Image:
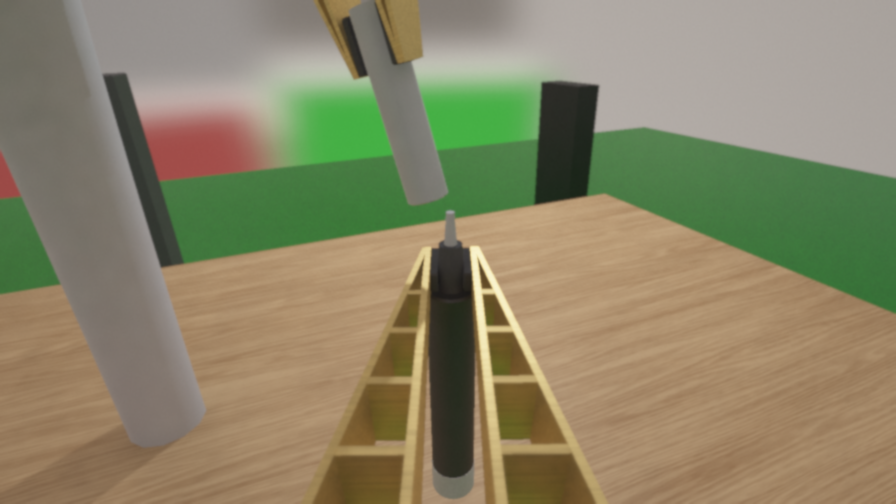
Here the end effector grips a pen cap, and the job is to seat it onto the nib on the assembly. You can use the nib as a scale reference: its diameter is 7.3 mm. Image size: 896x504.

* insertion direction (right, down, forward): [0.01, 0.91, 0.42]

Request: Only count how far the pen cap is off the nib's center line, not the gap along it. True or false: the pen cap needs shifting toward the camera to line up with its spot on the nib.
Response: True

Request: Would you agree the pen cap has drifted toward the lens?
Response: No
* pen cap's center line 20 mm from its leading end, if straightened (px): (425, 123)
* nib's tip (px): (450, 212)
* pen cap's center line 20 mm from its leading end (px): (407, 125)
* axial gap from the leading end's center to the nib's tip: 0.16 cm

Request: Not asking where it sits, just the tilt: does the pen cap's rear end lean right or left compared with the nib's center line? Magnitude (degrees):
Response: 14 degrees left

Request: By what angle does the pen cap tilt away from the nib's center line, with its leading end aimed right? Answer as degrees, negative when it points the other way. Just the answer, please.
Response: 14

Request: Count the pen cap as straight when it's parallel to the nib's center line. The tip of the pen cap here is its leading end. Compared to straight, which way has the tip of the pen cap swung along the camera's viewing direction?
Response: Toward the camera

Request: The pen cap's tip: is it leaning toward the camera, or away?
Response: toward
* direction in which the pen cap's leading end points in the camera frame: [0.26, 0.90, 0.34]

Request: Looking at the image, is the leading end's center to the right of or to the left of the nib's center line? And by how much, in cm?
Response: 0.58 cm left

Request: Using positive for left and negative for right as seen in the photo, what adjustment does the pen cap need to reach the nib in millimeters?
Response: -5.8 mm
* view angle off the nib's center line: 70 degrees
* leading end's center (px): (428, 198)
